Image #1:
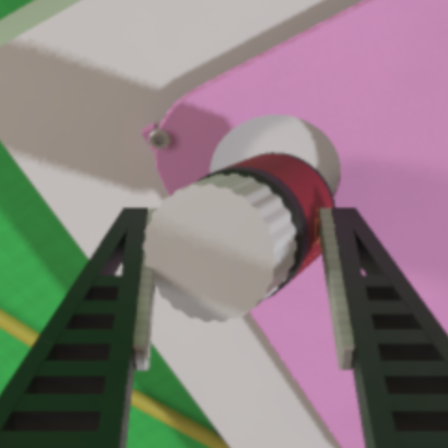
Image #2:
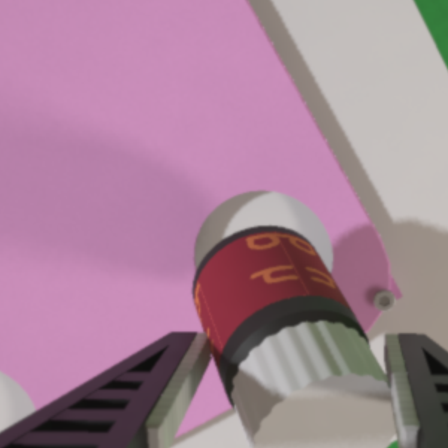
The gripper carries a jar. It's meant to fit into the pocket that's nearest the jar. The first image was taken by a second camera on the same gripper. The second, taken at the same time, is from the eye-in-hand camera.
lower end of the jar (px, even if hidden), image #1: (279,210)
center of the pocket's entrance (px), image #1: (275,174)
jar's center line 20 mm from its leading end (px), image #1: (248,229)
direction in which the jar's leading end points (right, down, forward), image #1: [0.34, -0.15, 0.93]
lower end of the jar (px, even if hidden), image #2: (255,276)
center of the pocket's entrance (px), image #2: (263,259)
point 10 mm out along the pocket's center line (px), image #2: (260,273)
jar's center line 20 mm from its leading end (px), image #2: (287,344)
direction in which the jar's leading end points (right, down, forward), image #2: [-0.33, -0.59, 0.74]
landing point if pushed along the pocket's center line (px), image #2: (260,256)
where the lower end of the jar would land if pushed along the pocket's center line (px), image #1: (278,177)
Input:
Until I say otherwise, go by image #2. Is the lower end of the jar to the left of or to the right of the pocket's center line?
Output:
left
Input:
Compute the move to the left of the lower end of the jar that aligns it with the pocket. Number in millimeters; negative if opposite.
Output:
-1
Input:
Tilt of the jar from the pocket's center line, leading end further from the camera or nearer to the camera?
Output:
nearer
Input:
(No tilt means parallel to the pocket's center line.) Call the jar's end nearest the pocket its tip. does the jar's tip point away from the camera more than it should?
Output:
no
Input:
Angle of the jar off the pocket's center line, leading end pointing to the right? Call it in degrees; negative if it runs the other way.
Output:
-23
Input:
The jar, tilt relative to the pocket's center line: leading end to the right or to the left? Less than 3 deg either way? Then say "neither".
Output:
left
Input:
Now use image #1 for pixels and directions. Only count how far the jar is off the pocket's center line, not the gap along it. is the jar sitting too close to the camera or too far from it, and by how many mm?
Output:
too far from the camera, 1 mm
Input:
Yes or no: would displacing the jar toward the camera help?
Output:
Yes
